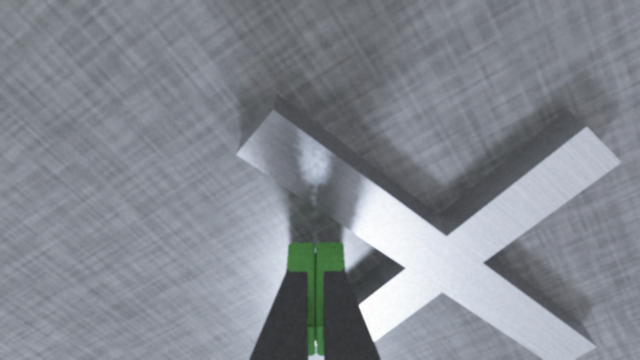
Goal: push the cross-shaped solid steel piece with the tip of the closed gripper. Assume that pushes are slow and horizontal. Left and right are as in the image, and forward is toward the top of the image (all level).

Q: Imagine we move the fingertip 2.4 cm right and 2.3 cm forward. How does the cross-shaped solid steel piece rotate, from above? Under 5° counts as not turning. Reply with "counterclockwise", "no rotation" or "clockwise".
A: clockwise

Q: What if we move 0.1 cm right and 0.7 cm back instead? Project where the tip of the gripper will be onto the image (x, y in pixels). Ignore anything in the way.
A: (319, 273)

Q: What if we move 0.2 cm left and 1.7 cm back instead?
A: (309, 295)
